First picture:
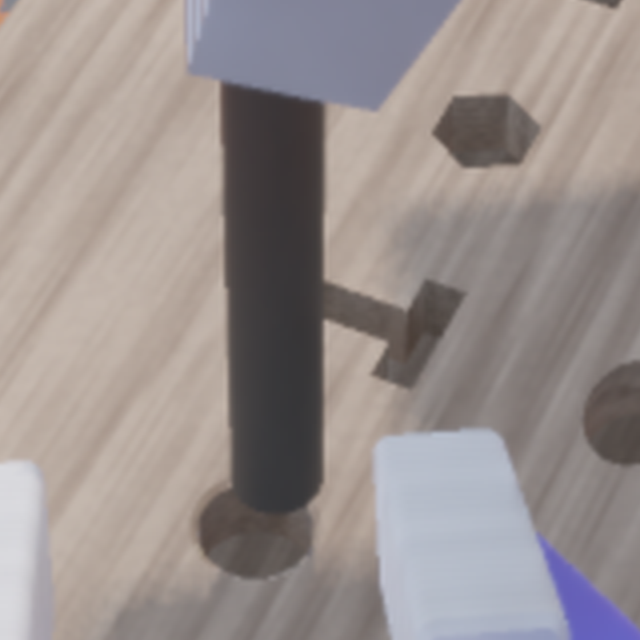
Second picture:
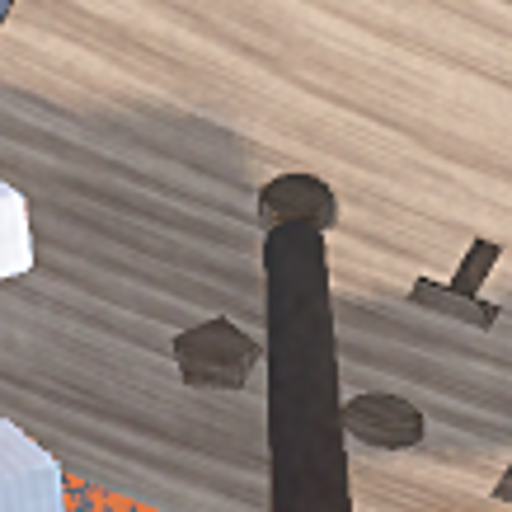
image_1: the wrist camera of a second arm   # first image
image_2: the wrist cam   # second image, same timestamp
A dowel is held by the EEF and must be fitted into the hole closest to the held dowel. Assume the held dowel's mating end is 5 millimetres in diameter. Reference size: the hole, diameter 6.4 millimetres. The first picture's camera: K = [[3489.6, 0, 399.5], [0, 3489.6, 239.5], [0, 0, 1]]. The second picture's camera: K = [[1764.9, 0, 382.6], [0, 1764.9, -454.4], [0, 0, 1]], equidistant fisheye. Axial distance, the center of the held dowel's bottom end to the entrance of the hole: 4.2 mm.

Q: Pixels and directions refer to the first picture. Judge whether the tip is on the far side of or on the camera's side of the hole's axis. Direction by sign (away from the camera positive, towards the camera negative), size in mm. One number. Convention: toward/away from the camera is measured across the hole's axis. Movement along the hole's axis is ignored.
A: -0.3
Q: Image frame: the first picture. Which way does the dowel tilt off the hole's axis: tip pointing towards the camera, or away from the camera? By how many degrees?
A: Towards, 0.4°
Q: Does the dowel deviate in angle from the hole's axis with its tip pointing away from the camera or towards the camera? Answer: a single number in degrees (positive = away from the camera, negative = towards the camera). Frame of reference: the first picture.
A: -0.4
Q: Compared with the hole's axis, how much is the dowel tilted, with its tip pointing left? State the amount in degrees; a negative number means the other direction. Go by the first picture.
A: 0.0
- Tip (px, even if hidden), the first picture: (277, 483)
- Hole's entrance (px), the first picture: (255, 525)
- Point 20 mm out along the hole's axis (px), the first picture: (251, 290)
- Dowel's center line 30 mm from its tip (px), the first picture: (272, 98)
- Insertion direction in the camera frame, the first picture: [-0.02, 0.65, 0.76]
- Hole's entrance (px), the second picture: (296, 209)
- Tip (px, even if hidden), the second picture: (294, 244)
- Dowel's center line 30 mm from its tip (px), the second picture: (307, 442)
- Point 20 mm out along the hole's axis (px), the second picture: (302, 325)
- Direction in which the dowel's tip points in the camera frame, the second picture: [-0.07, -0.07, 0.99]
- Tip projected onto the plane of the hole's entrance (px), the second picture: (293, 221)
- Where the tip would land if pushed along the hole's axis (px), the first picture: (277, 529)
